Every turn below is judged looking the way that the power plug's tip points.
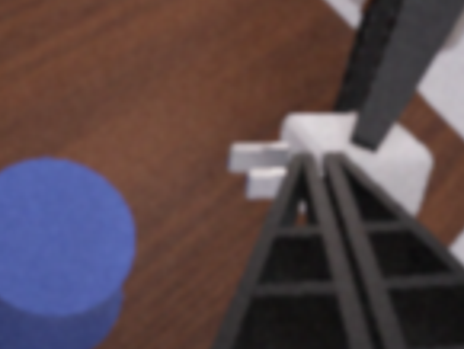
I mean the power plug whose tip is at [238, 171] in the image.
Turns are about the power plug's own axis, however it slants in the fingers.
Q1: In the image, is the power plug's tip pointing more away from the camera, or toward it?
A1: Toward
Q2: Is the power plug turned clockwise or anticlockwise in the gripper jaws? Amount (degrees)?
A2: 30 degrees clockwise
